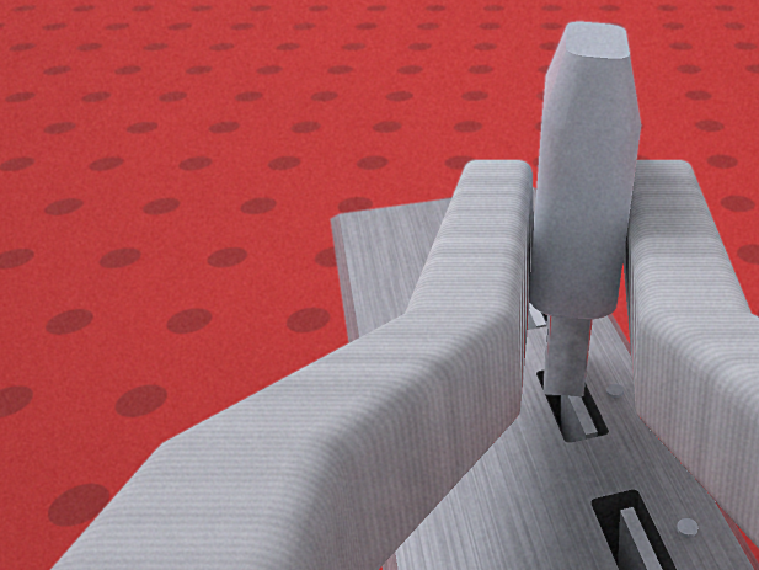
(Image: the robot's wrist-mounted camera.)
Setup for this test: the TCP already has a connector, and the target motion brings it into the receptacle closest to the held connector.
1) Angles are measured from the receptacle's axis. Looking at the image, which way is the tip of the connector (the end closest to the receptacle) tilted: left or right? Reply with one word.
left
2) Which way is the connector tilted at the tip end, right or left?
Left
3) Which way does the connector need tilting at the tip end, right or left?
Right
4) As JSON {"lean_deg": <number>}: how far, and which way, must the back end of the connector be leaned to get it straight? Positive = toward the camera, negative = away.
{"lean_deg": 2}
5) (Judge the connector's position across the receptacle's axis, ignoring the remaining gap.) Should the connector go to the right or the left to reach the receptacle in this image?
The right
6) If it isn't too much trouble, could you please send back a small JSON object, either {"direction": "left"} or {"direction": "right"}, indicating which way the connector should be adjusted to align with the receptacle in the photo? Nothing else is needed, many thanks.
{"direction": "right"}
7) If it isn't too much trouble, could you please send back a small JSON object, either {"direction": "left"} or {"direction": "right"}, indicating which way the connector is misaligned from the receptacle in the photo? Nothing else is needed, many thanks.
{"direction": "left"}
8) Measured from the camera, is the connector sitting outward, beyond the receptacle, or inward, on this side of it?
Outward
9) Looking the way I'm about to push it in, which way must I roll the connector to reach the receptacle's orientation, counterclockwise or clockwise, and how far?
Counterclockwise, 18°.
